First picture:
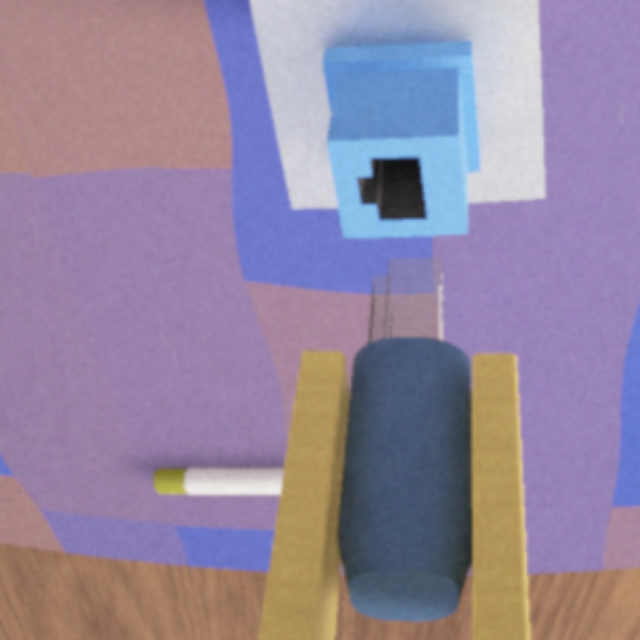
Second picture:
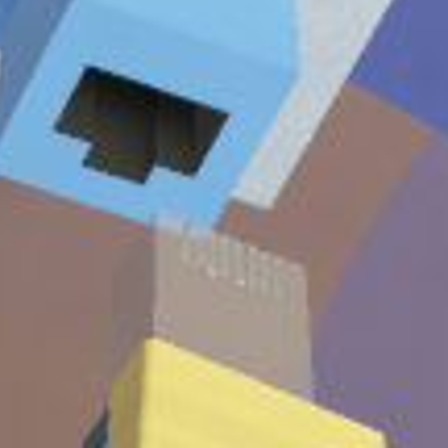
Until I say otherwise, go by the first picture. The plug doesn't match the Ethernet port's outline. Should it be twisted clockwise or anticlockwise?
anticlockwise

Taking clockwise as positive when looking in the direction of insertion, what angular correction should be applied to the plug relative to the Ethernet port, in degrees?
-4°

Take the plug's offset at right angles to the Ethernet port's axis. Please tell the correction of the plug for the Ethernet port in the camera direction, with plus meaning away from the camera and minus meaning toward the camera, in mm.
-4 mm

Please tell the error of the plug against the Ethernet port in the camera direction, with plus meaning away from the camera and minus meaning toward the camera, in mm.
+4 mm

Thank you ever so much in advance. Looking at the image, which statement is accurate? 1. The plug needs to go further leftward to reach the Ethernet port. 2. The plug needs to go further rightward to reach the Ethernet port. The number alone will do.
1

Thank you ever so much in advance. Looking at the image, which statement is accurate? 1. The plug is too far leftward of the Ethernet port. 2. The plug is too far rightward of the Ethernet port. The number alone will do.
2

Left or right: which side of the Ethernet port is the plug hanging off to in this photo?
right
